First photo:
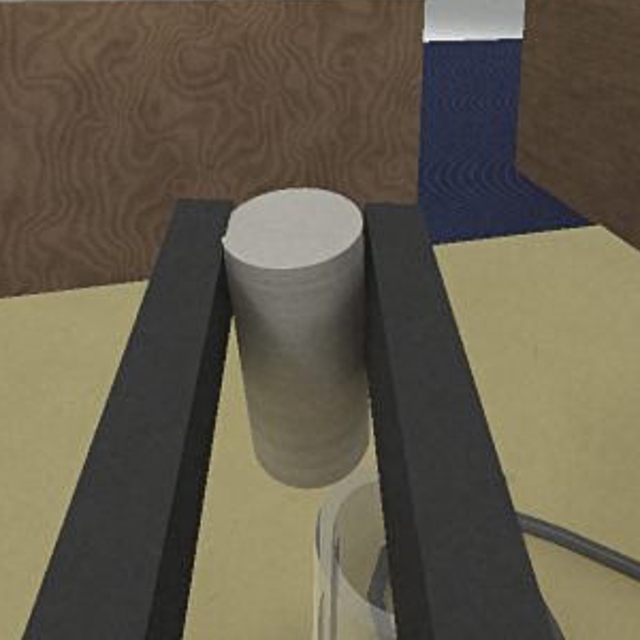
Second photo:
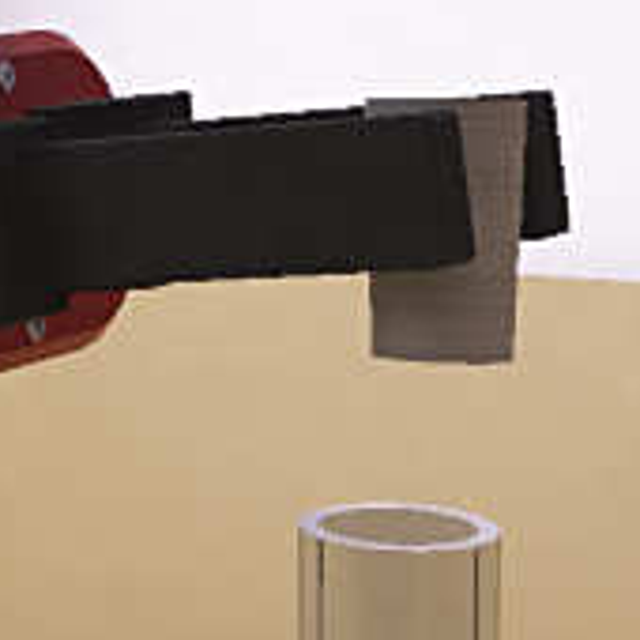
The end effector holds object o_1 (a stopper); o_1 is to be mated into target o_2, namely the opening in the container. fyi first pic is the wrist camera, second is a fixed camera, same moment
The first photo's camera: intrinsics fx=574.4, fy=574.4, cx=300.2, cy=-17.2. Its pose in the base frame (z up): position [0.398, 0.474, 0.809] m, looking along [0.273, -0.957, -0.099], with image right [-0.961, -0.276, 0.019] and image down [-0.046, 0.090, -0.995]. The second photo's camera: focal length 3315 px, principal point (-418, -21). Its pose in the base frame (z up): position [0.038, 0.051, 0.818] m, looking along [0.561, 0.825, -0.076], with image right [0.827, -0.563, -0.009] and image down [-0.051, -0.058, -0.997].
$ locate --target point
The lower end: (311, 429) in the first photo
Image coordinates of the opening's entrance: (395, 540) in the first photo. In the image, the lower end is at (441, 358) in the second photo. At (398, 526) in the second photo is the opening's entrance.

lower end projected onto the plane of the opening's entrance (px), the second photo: (440, 505)
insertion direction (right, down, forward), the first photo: [-0.02, 0.99, 0.10]
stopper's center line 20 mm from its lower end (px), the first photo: (301, 326)
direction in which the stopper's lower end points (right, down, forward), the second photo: [-0.02, 1.00, -0.03]
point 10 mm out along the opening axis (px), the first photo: (397, 490)

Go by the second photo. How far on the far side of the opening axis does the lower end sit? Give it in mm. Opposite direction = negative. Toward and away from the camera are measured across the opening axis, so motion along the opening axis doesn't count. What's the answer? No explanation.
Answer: 14.6

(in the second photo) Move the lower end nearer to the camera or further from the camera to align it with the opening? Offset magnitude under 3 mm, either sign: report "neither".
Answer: nearer

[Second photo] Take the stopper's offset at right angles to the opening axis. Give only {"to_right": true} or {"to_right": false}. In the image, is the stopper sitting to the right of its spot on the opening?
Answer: {"to_right": true}
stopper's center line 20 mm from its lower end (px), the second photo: (443, 224)

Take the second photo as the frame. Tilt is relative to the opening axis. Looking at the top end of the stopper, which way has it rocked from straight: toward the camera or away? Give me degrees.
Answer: Away from the camera, 7°

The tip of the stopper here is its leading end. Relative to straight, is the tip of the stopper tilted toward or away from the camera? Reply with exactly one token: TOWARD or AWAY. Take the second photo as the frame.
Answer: TOWARD
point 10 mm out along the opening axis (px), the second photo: (399, 458)
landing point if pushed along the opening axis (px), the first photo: (308, 544)

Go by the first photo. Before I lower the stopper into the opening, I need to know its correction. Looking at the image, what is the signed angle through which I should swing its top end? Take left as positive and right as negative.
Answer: -6°

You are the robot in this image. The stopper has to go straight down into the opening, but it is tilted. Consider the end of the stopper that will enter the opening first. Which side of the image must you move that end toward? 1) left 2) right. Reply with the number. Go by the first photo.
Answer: 1
